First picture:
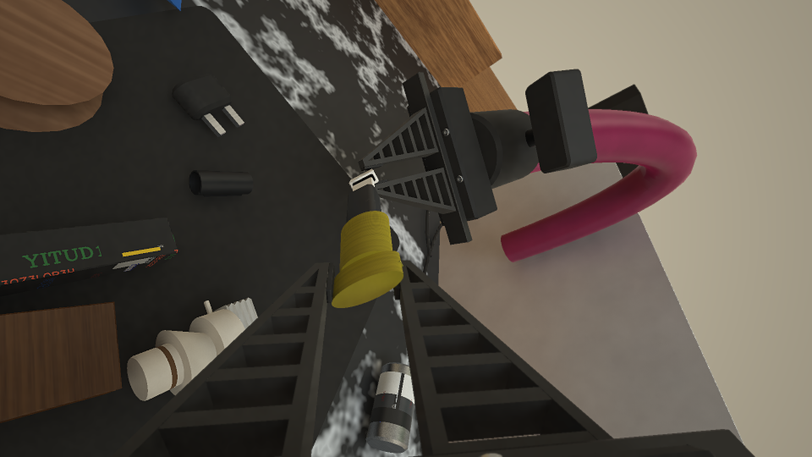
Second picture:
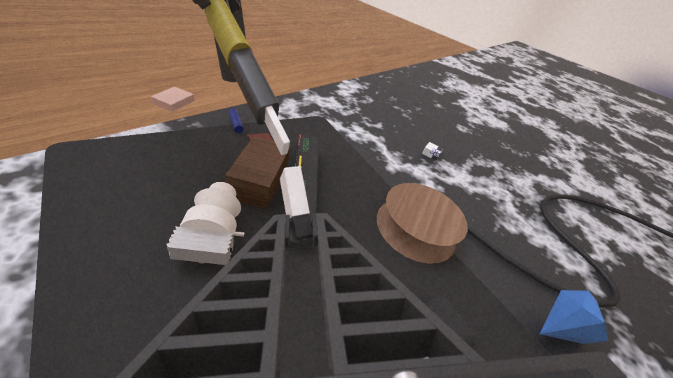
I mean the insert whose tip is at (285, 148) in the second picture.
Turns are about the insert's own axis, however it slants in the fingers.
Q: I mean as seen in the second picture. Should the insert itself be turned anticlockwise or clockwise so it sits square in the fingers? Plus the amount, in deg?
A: 27° anticlockwise
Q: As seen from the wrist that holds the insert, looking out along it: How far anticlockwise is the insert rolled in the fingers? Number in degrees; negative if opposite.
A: 27
